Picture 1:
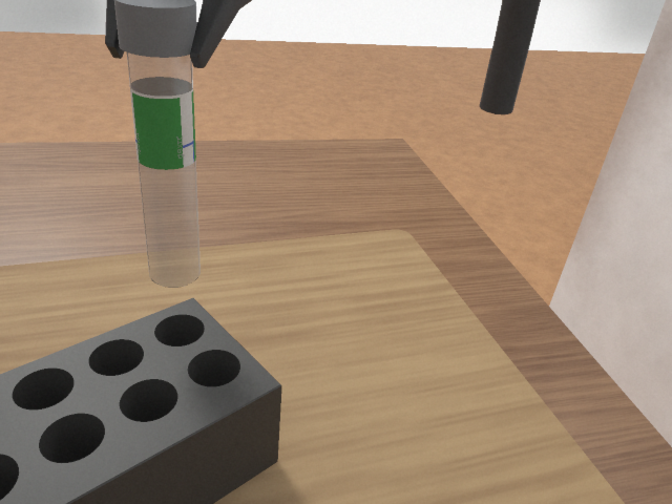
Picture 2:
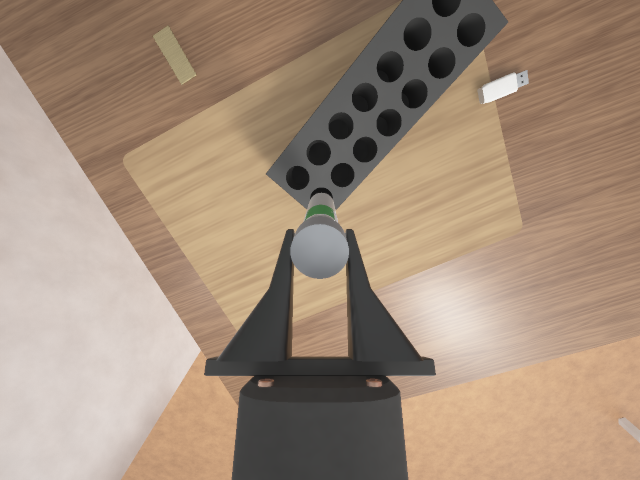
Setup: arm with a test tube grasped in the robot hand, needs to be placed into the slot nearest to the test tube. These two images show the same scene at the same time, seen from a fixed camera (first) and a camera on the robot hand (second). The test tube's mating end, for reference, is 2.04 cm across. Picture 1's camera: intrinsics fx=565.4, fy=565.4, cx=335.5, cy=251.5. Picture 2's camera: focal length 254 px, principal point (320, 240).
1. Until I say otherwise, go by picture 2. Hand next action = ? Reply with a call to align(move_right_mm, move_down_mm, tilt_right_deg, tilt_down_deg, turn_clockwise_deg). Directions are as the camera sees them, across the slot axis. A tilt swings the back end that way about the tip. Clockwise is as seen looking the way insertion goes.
align(-0.1, 0.0, 0, 0, 0)
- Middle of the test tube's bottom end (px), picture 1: (175, 274)
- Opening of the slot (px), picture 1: (179, 329)
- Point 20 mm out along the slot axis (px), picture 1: (176, 293)
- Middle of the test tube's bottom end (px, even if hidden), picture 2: (321, 205)
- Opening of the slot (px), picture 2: (321, 199)
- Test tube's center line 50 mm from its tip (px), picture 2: (320, 220)
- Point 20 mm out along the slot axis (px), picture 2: (321, 202)
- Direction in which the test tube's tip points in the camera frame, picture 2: [0.01, -0.32, 0.95]
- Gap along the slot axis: 0.0302 m
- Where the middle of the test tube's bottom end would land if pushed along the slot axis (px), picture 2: (321, 199)
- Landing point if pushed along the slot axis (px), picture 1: (179, 329)
